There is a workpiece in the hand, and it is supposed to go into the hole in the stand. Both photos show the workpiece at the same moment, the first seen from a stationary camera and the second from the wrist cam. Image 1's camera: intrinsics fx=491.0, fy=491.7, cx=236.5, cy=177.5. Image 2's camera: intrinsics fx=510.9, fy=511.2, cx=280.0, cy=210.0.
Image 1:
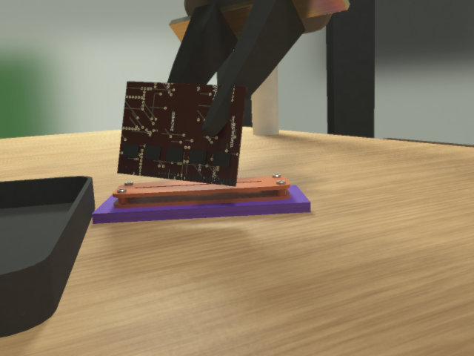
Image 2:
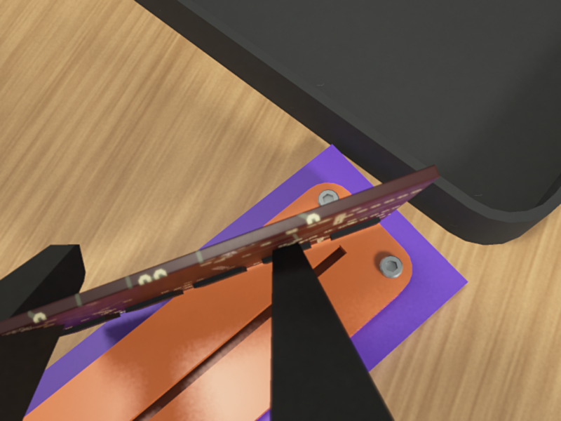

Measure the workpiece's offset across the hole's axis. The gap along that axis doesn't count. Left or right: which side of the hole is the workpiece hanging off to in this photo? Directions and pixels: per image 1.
left

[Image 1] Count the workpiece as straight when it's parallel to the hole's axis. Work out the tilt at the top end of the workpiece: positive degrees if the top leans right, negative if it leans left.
+10°

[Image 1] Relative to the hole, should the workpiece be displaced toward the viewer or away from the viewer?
Away from the viewer

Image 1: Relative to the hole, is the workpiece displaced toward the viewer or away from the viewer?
Toward the viewer

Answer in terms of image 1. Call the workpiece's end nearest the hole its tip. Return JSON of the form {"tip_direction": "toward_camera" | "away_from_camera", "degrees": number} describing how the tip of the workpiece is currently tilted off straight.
{"tip_direction": "toward_camera", "degrees": 9}
